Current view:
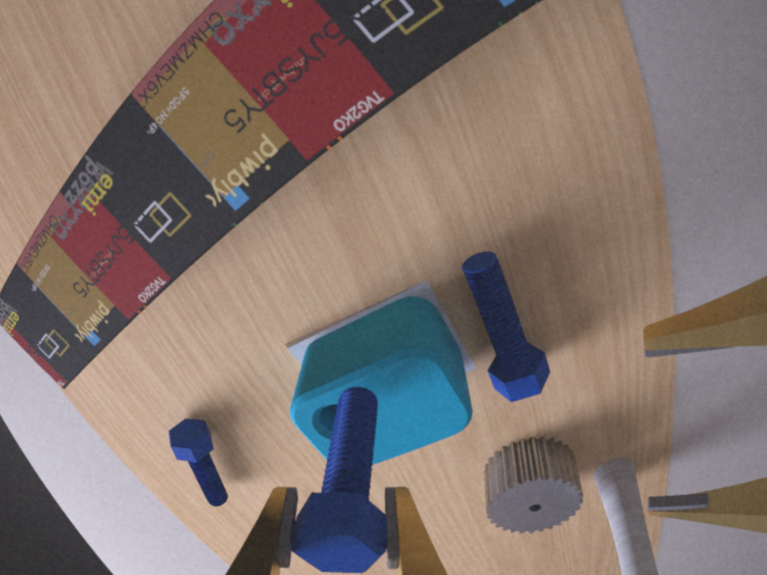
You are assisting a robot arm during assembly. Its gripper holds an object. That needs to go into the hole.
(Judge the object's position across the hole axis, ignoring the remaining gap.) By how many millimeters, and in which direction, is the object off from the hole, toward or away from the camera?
14 mm toward the camera
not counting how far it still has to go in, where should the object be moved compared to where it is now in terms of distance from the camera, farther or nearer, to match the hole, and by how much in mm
farther, 14 mm
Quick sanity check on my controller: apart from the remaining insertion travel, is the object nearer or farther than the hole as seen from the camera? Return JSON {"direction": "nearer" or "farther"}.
{"direction": "nearer"}
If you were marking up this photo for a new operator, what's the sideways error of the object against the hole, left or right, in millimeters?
Right, 5 mm
